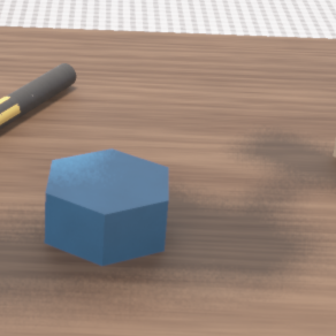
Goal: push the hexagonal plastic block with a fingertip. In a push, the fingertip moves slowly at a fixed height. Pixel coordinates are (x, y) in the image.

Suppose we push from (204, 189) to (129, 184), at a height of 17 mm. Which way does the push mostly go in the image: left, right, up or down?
left

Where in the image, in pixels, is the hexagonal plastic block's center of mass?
(107, 204)

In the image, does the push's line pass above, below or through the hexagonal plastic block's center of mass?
Above it

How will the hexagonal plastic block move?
It slides, and turns counterclockwise by about 20° (seen from above).
